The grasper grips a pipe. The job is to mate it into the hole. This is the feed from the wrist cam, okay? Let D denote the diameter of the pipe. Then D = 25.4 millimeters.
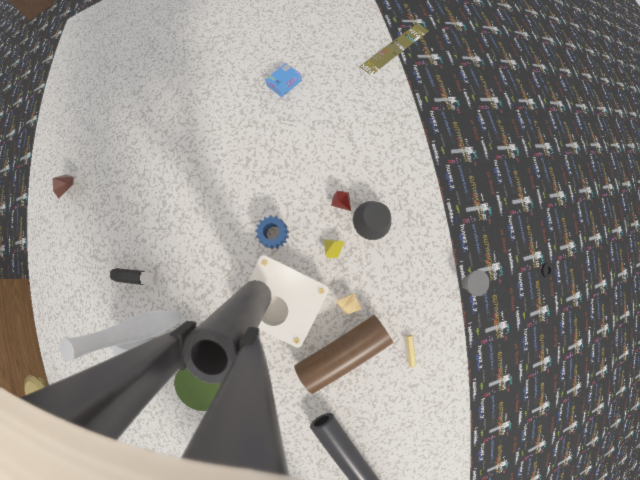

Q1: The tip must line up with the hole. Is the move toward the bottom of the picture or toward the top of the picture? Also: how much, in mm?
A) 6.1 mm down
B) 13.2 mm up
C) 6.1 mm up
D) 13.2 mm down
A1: D

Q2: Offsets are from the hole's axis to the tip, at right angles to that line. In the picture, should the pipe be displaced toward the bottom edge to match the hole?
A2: Yes

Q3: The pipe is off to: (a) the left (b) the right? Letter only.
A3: a

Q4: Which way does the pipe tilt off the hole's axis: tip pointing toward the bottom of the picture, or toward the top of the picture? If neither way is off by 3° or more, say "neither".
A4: up

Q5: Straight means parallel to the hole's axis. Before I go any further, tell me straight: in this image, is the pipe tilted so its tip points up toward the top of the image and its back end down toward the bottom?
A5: Yes

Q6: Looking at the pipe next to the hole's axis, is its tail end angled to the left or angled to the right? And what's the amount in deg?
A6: right, 2°

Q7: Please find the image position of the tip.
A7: (256, 295)

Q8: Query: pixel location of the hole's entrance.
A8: (272, 310)

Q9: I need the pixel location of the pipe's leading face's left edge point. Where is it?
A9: (240, 295)

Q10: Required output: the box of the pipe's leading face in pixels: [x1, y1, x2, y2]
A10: [240, 280, 271, 311]

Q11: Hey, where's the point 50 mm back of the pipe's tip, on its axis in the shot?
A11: (243, 312)

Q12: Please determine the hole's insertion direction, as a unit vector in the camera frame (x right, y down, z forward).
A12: [-0.01, 0.10, 1.00]

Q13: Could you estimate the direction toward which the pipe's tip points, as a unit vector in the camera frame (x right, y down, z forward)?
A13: [-0.05, -0.03, 1.00]

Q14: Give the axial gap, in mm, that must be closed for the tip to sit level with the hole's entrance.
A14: Unclear from nearly end-on: probably 3 to 30 mm. A side view would help.

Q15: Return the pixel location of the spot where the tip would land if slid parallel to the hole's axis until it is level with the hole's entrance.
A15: (258, 294)
